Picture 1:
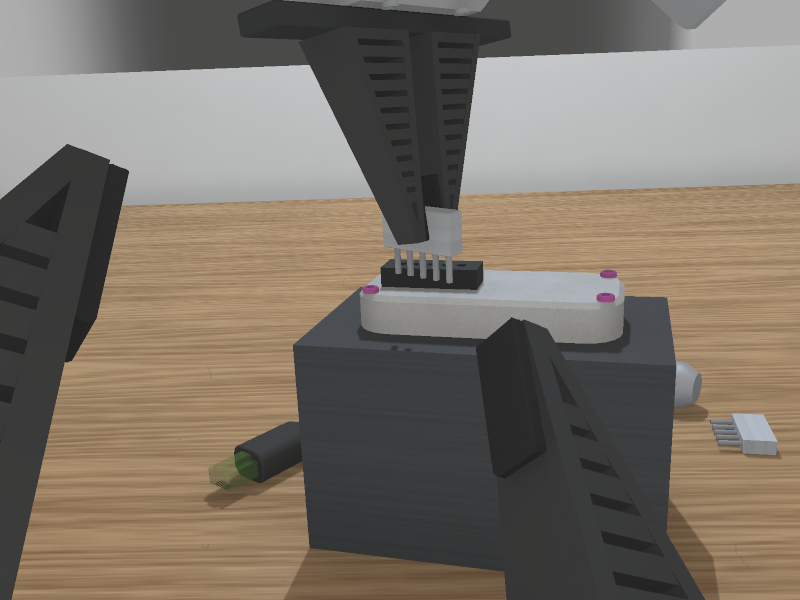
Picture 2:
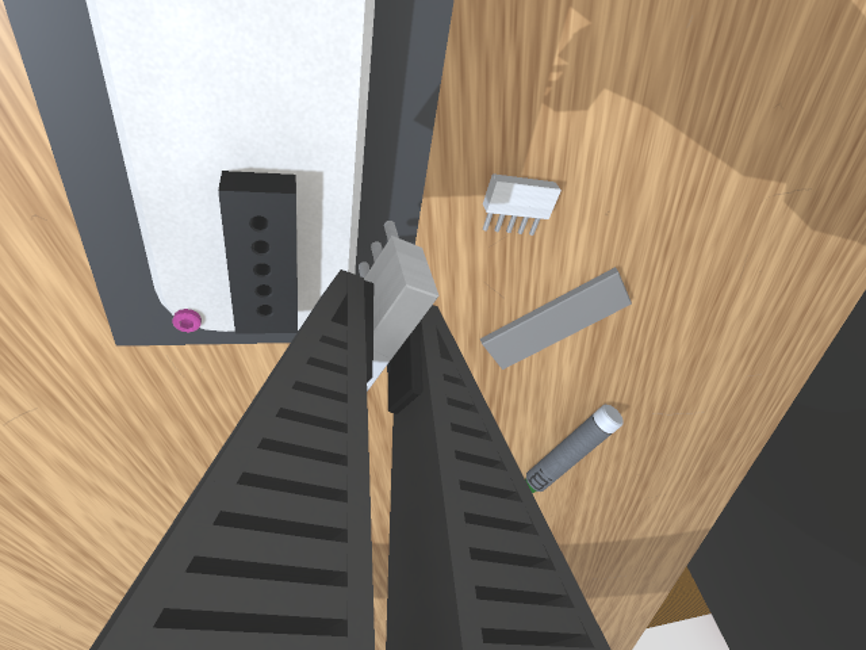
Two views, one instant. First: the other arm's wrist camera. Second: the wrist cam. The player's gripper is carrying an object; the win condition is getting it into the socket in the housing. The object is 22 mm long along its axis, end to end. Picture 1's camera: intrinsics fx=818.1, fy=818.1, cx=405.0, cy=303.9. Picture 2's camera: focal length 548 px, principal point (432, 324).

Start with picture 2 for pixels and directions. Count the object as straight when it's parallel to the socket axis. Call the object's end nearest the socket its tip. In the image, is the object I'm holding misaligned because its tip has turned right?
No

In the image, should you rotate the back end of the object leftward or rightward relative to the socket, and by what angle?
Leftward, 2°

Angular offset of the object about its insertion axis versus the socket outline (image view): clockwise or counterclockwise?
clockwise

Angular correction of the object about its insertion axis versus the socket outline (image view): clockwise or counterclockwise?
counterclockwise
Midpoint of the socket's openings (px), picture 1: (432, 264)
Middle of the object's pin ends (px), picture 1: (423, 277)
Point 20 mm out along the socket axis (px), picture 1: (430, 205)
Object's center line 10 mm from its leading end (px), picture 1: (422, 246)
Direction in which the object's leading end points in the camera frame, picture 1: [0.05, 0.95, 0.32]
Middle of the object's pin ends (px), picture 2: (363, 266)
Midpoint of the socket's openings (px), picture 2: (262, 270)
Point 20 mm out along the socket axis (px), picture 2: (258, 346)
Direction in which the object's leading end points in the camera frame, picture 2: [-0.22, -0.68, 0.70]
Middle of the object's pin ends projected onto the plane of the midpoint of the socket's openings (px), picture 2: (363, 264)
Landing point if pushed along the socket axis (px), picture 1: (423, 278)
